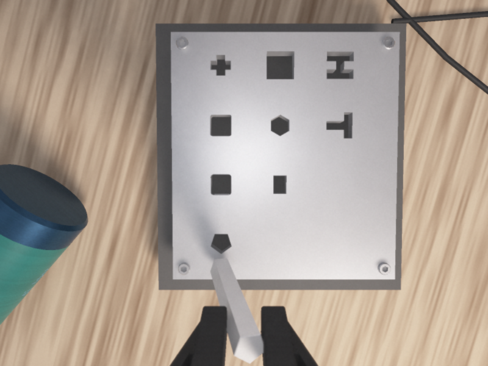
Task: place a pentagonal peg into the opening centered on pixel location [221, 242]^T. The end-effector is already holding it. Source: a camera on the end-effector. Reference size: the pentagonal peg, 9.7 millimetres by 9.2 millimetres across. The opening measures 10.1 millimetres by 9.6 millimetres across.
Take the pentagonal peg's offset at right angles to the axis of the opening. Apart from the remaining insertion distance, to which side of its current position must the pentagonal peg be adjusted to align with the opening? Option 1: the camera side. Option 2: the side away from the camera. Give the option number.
1
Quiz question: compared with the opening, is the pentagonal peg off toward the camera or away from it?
Away from it
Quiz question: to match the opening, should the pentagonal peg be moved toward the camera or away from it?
Toward it
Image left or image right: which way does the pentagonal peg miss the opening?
Image right
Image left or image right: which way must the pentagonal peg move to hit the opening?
Image left
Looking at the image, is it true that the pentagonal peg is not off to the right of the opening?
No
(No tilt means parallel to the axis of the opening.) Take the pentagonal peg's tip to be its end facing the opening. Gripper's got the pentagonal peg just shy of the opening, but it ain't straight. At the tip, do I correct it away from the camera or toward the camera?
Away
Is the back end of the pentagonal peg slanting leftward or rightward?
It slants rightward.
